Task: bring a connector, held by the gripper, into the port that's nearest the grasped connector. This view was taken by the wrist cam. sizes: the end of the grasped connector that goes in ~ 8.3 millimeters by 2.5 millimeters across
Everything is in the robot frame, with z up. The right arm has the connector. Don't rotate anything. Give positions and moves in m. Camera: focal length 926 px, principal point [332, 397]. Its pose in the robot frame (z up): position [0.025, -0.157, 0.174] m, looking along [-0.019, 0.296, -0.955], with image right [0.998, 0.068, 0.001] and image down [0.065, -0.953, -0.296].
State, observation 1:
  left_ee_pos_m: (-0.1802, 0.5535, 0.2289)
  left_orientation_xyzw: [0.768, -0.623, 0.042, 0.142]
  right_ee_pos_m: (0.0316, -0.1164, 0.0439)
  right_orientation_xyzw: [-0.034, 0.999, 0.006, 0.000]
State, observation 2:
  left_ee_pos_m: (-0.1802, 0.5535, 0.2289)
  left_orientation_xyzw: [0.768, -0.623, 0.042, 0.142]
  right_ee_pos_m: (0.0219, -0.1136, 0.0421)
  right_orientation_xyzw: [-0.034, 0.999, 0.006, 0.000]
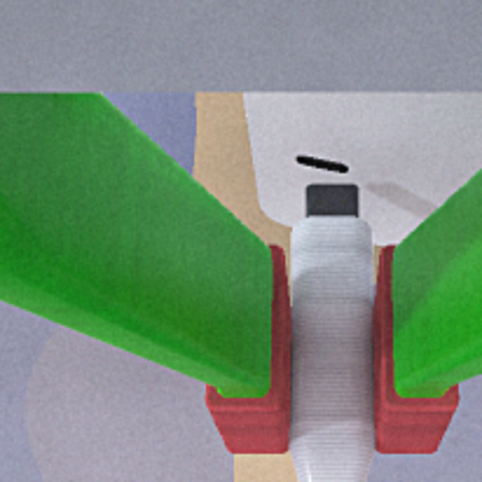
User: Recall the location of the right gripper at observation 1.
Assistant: (0.0316, -0.1164, 0.0439)
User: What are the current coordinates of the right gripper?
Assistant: (0.0219, -0.1136, 0.0421)
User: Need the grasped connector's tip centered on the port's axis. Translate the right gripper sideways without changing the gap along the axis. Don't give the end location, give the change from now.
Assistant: (-0.0026, 0.0004, -0.0014)
